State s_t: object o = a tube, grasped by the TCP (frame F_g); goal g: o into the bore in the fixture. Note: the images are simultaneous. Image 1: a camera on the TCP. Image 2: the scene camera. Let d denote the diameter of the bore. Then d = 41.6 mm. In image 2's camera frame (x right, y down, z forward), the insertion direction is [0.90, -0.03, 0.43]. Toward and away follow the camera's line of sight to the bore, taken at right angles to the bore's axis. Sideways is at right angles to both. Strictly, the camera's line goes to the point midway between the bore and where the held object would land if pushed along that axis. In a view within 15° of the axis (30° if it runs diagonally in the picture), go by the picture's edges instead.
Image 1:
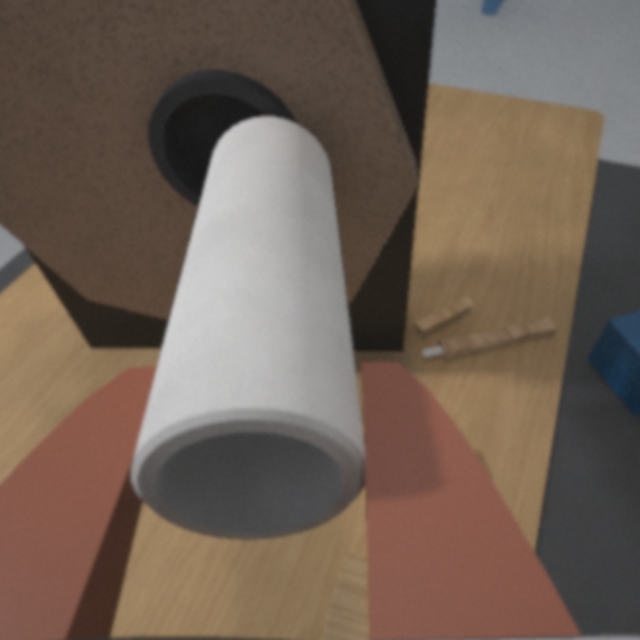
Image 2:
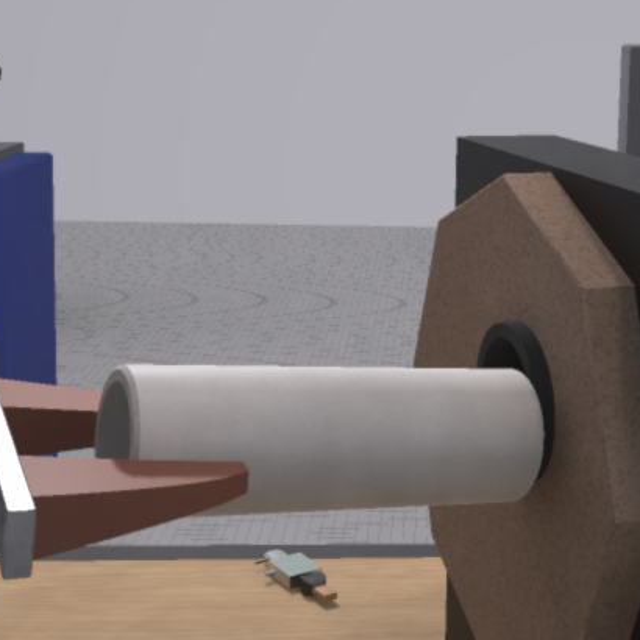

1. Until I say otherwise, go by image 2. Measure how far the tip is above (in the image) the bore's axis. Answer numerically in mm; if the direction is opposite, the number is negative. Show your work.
Tip at [509, 434], bore at [504, 403]
Gap along the axis ≈ 4.6 mm
Pushed straight in, it lands at [523, 433]
Its miss has a component of 31.7 px down in the image
Scale that way ≈ 3.27 px/mm
Offset = 31.7 / 3.27 = 9.7 mm
Answer: -9.7
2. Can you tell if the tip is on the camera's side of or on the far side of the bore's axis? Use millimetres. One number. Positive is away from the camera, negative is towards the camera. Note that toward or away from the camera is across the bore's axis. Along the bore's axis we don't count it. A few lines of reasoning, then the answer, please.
Image 2: tip at [509, 434], bore at [504, 403]
Image 1: tip at [272, 177], bore at [227, 156]
Let g be the gap along the axis, d the offset away from image 2's camera, and s the offset downward in image 2
s ≈ 9.7 mm
In image 2 it looks -0.4 mm out along the axis: 0.93 g + 0.37 d = -0.4
In image 1 it looks 15.6 mm across the axis (right is positive): -0.7 d + 0.72 s = 15.6
Solving: g = 4.5 mm, d = -12.3 mm
Answer: -12.3
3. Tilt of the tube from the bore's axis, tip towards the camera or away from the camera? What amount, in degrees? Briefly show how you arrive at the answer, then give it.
If it were straight, the tube would be seen about 68° from end-on
It's seen about 59° from end-on
Its rear end leans 68 - 59 = 9° towards the camera, so its tip points away from the camera
Answer: 9° away
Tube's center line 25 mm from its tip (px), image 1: [269, 214]
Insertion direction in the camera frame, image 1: [0.02, -0.77, 0.63]
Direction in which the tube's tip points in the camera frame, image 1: [-0.09, -0.68, 0.73]
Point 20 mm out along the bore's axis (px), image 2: [444, 409]
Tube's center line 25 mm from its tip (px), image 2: [436, 436]
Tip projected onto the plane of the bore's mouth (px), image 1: [273, 169]
